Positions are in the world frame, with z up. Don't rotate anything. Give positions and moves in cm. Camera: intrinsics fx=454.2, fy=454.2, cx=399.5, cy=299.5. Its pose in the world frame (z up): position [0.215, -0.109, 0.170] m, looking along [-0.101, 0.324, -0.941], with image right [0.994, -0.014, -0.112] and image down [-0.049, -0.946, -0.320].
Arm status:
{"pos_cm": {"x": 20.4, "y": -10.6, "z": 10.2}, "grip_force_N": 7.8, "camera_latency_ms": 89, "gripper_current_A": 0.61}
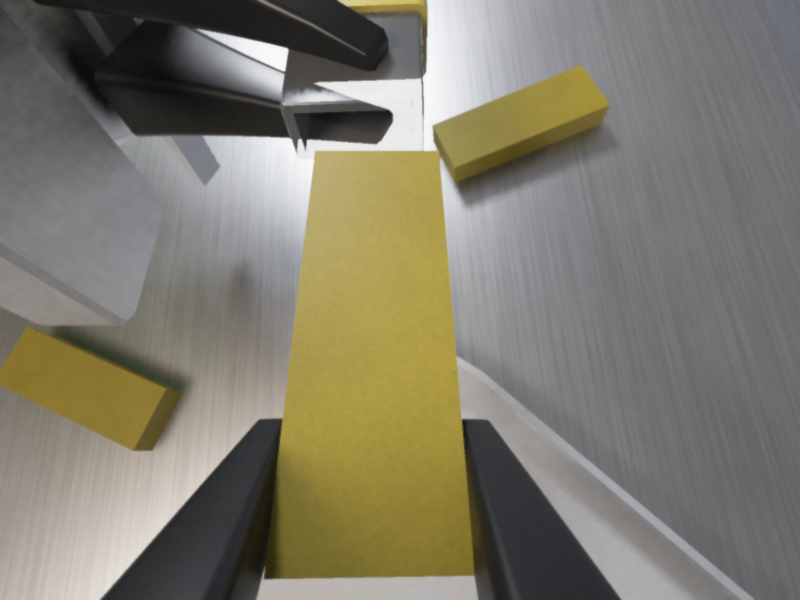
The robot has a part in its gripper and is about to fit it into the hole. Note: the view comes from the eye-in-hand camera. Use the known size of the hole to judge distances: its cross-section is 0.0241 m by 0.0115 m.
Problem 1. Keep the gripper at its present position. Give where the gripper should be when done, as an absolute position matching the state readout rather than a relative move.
{"x": 20.4, "y": -10.6, "z": 10.2}

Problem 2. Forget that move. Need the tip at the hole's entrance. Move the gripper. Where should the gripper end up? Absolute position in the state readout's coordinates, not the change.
{"x": 19.9, "y": -9.5, "z": 10.0}
